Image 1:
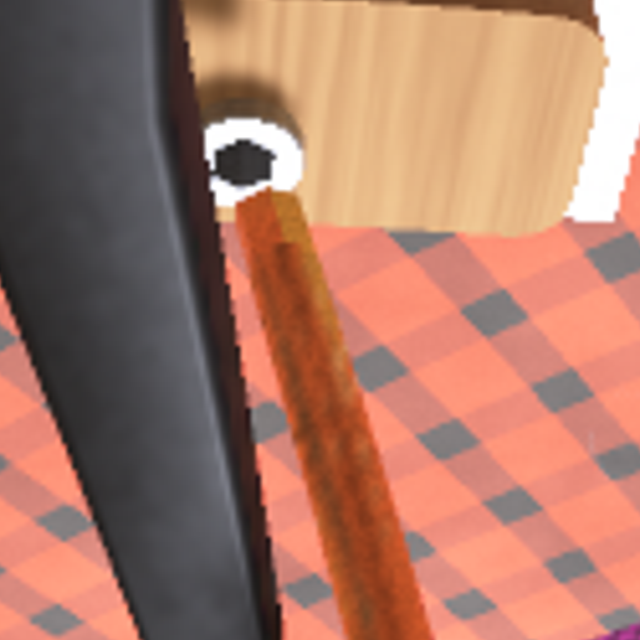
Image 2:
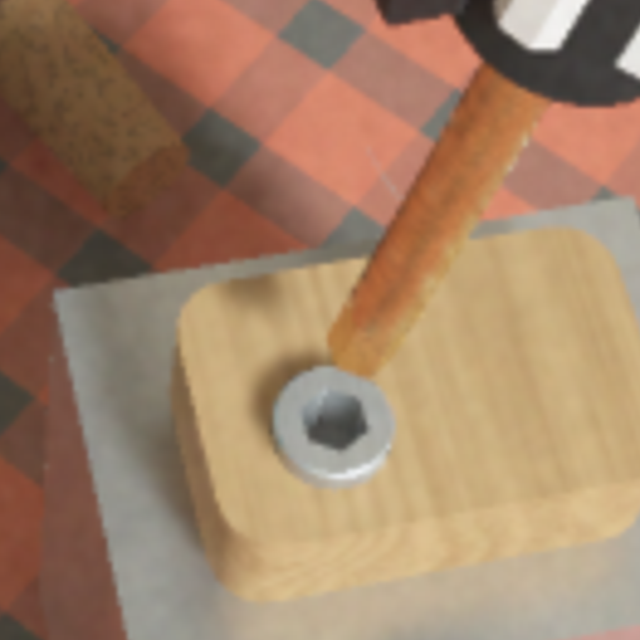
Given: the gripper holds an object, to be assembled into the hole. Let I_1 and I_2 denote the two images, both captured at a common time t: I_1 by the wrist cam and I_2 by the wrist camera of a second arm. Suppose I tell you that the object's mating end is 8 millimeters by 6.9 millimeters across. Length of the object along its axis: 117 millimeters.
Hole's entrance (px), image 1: (243, 164)
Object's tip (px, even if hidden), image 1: (266, 208)
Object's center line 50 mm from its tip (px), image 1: (367, 558)
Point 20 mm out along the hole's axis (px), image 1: (245, 280)
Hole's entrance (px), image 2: (334, 419)
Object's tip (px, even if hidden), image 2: (357, 351)
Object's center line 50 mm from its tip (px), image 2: (498, 112)
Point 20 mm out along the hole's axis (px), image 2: (353, 341)
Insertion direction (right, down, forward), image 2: [-0.07, 0.56, 0.83]
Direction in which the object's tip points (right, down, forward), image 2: [-0.24, 0.57, 0.78]
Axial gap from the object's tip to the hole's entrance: 0.0110 m
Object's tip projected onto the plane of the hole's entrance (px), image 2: (346, 393)
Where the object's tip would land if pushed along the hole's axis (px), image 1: (263, 146)
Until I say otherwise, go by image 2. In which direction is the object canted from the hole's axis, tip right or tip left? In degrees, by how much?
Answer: Left, 9°
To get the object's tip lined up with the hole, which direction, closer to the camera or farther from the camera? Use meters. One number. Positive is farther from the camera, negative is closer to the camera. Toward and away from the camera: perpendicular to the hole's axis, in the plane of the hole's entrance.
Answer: -0.0037
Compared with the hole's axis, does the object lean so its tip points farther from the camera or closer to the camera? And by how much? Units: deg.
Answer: Closer, 5°
